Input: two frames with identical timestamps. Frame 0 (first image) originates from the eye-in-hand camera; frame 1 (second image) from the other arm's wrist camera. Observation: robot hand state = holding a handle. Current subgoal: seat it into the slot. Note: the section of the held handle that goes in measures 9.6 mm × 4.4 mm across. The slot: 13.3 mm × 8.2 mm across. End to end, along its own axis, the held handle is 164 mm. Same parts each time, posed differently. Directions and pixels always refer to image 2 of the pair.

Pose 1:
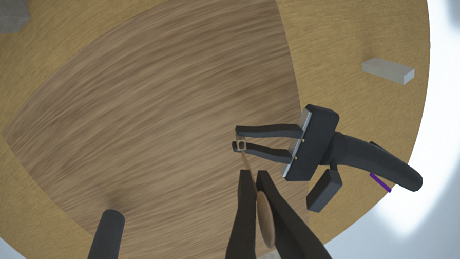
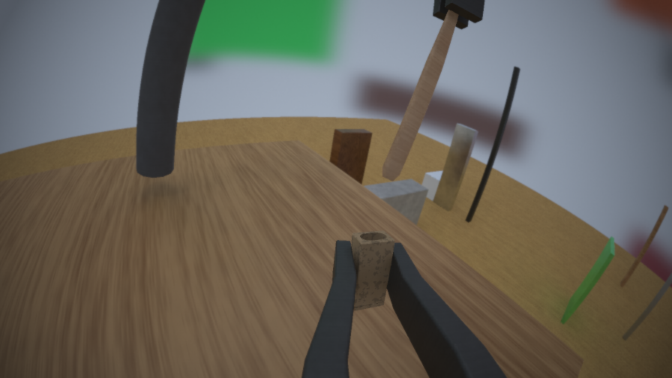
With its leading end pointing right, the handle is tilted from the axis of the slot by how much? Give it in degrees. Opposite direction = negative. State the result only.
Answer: -18

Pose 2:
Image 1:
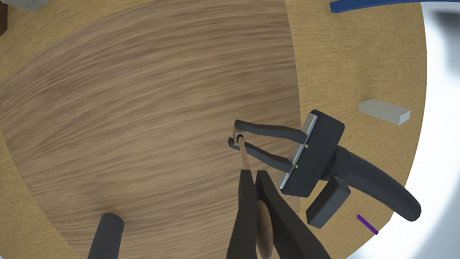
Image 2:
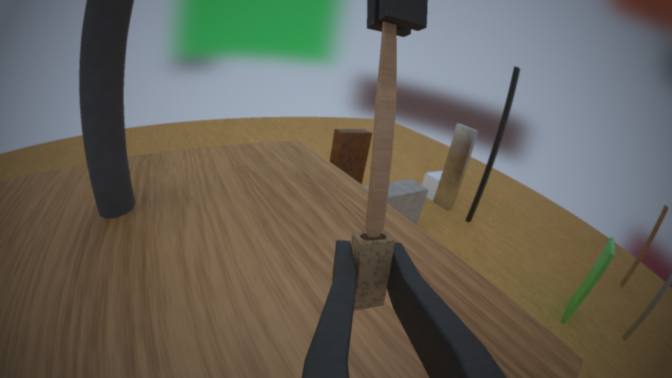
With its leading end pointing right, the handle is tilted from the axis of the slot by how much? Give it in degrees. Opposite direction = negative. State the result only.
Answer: 0
